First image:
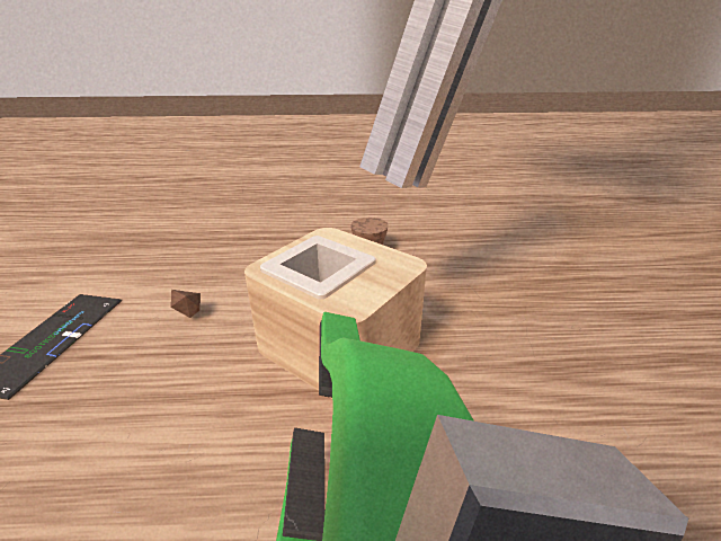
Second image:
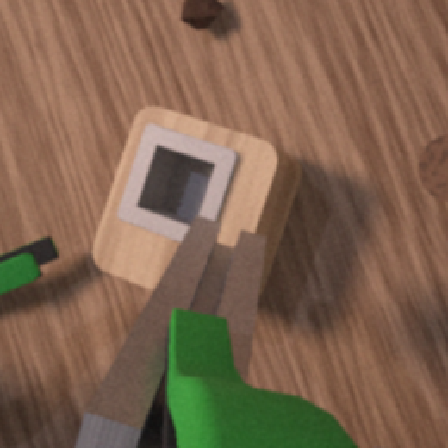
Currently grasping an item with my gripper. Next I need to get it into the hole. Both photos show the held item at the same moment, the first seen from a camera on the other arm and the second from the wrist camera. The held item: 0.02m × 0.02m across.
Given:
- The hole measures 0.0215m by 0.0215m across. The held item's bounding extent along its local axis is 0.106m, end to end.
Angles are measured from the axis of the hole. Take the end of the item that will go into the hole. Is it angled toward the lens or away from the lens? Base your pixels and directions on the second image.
Away from the lens
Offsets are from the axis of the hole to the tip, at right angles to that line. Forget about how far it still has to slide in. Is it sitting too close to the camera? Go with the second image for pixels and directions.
Yes
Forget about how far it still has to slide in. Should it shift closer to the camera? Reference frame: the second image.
No
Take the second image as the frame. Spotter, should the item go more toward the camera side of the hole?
No
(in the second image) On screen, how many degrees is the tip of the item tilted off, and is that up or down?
15°, up
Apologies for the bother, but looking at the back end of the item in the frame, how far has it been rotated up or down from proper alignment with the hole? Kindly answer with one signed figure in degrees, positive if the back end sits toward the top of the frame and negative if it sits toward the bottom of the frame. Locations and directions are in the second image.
-15°
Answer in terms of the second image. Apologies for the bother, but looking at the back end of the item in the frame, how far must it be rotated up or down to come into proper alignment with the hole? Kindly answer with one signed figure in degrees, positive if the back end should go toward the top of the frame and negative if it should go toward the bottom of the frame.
+15°
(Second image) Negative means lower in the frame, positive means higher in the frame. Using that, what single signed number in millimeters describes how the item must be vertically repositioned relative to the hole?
+20.7 mm
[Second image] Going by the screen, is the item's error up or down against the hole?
The error is down on the screen.
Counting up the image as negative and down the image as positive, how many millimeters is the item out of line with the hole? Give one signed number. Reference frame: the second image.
+20.7 mm
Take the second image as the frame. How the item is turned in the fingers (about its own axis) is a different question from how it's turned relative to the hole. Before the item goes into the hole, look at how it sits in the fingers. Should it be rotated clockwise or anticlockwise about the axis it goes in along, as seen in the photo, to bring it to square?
It should be rotated anticlockwise.
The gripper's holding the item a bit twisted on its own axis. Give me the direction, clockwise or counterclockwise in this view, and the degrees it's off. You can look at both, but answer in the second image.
Clockwise, 3°
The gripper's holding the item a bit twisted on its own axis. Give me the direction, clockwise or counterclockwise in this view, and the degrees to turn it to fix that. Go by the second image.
Counterclockwise, 3°
